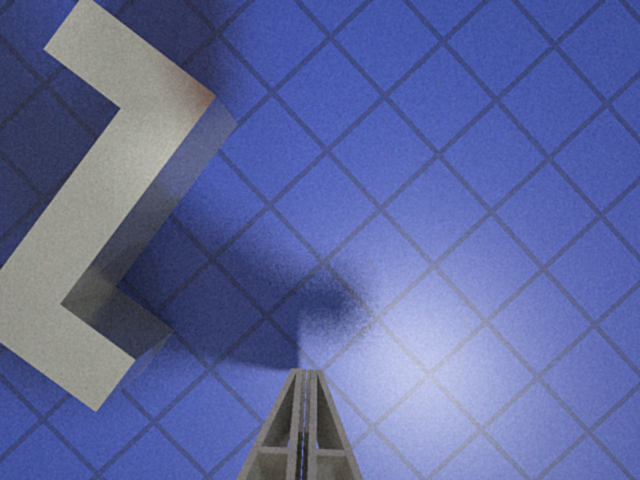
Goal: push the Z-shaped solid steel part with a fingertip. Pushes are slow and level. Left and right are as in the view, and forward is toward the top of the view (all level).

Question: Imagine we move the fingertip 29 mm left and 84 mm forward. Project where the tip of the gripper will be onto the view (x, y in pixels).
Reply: (192, 74)

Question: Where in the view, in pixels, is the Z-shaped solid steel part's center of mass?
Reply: (117, 209)

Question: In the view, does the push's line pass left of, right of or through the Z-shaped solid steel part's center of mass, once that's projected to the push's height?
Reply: Right of it

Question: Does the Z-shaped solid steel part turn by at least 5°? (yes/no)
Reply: yes
